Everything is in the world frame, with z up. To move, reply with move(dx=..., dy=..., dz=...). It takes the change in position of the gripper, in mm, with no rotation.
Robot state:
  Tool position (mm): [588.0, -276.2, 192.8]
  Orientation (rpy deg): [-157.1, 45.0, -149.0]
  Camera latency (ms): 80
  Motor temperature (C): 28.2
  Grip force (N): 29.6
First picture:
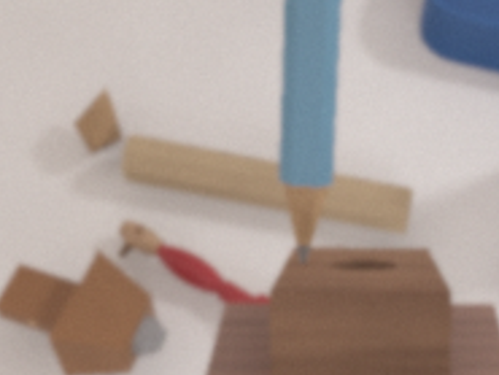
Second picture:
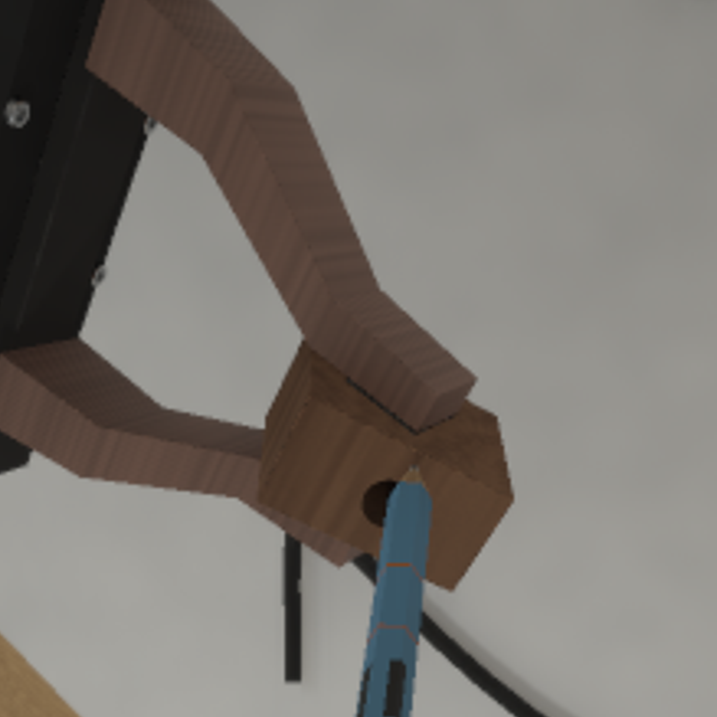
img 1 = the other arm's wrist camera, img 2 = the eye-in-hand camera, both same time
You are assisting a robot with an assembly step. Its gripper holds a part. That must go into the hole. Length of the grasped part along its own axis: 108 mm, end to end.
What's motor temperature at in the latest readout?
28.2 C
